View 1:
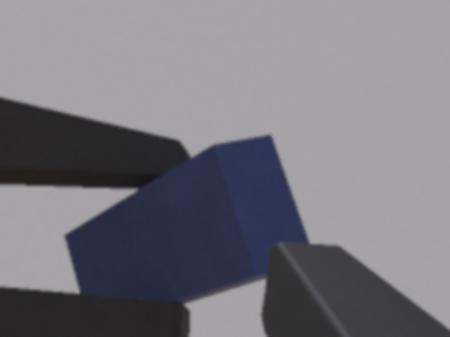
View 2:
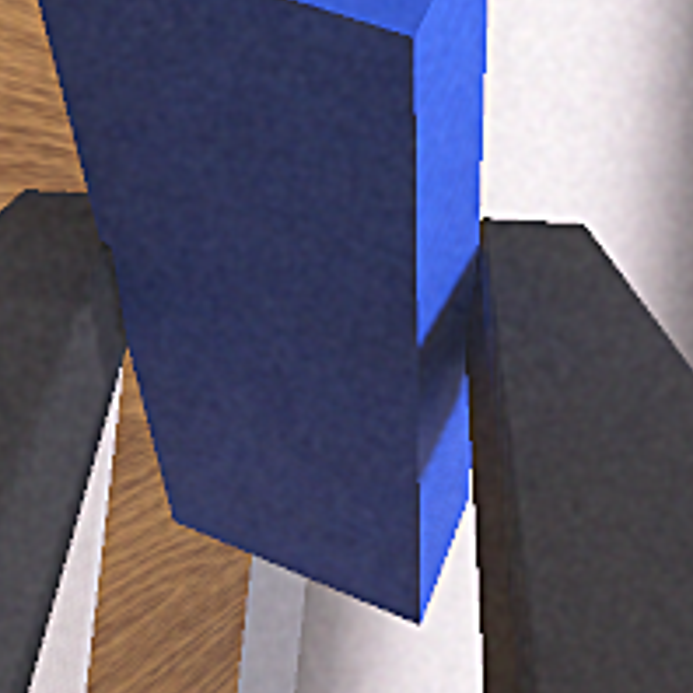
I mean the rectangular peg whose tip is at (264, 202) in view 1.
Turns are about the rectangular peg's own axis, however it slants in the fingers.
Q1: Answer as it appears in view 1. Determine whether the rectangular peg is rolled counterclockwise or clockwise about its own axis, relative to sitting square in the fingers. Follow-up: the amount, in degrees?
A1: Counterclockwise, 20°
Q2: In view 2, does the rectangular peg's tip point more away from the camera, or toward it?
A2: Away
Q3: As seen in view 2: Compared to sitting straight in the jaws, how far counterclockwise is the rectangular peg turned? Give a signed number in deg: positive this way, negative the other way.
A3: -20
